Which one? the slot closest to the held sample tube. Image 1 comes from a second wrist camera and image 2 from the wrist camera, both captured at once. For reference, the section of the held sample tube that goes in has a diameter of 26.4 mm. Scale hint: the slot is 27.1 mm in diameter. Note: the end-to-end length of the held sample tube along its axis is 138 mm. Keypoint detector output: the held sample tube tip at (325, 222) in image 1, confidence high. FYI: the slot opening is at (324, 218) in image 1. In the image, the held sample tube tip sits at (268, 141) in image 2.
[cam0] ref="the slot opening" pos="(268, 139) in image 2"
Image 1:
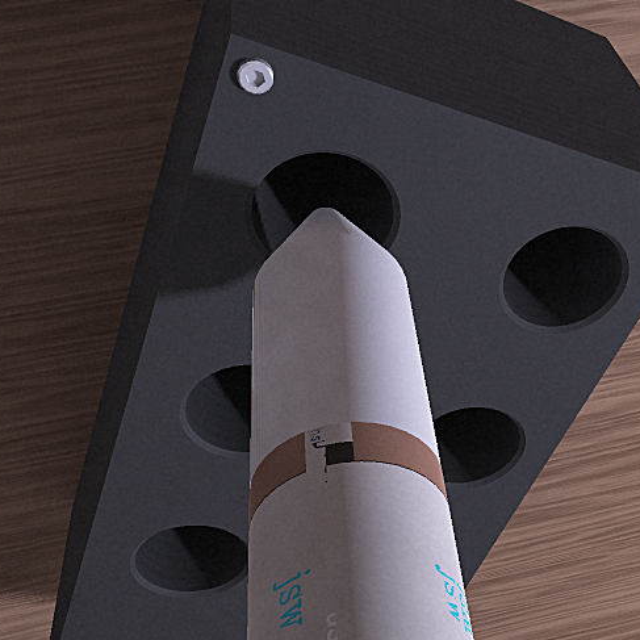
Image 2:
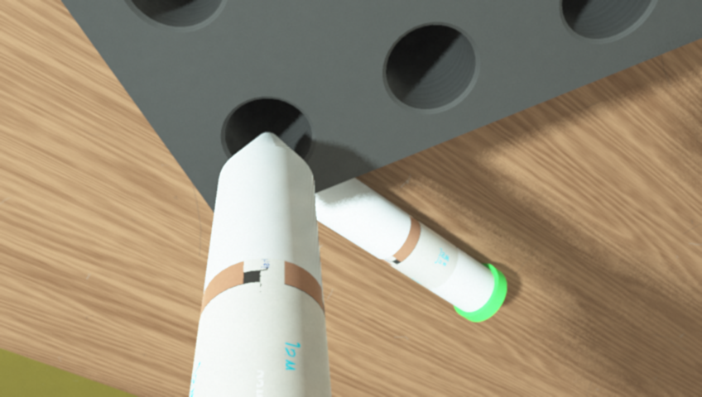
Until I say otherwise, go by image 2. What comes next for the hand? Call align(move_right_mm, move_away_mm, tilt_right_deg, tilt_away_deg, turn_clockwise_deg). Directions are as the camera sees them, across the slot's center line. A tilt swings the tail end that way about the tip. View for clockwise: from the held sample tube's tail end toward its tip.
align(0.2, 0.0, -1, -1, 0)
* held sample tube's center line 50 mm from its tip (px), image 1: (340, 398)
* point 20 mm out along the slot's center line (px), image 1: (331, 279)
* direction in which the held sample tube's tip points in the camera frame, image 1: [-0.21, -0.65, 0.73]
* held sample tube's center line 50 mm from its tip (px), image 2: (265, 247)
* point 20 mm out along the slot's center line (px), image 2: (267, 174)
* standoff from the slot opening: 2 mm
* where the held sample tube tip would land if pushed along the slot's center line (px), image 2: (268, 139)
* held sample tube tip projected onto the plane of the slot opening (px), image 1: (325, 217)
